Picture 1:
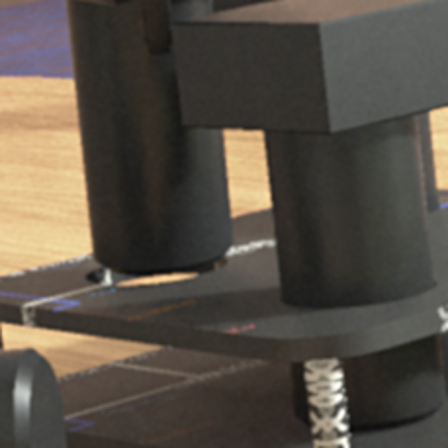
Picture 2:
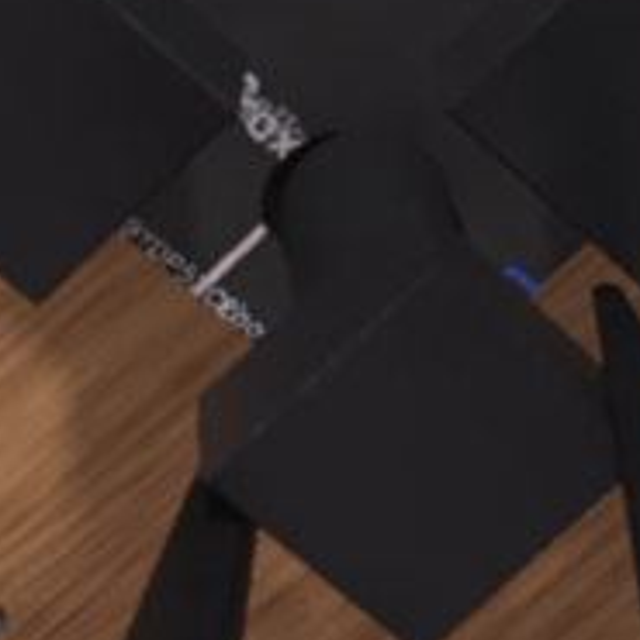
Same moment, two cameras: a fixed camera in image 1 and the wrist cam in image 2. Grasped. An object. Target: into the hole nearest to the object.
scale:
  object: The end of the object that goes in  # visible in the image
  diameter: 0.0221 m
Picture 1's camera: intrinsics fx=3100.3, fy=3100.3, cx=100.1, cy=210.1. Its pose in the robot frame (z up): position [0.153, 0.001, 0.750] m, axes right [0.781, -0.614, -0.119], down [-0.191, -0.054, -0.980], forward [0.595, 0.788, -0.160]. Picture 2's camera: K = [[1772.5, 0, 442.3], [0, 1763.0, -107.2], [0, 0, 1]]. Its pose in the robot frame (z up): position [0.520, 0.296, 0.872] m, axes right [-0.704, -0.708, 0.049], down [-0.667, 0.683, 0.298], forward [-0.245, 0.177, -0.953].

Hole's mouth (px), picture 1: [156, 269]
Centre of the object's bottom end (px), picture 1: [164, 258]
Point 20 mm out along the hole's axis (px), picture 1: [141, 142]
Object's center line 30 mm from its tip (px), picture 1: [145, 69]
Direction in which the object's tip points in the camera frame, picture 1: [0.10, 0.96, 0.26]
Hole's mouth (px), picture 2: [346, 208]
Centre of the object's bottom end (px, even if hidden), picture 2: [365, 203]
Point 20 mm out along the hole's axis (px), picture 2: [346, 285]
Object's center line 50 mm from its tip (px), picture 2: [417, 413]
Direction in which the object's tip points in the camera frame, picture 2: [-0.15, -0.27, 0.95]
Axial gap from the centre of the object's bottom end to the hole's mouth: 2.0 mm
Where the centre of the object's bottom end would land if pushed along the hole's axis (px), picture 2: [365, 195]
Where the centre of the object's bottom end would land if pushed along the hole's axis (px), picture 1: [165, 271]
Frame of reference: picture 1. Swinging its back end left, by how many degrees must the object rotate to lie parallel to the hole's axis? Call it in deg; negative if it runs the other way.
+1
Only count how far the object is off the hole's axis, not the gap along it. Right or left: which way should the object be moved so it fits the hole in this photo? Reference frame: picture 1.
left
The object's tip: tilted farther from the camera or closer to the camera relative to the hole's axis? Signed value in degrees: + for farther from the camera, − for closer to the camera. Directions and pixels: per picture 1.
+6
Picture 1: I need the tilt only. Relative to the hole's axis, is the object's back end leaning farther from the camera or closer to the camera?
Closer
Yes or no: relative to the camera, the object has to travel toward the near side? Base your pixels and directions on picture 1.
No
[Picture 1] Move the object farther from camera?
Yes
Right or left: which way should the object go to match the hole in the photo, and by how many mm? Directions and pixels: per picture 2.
Left, 2.4 mm
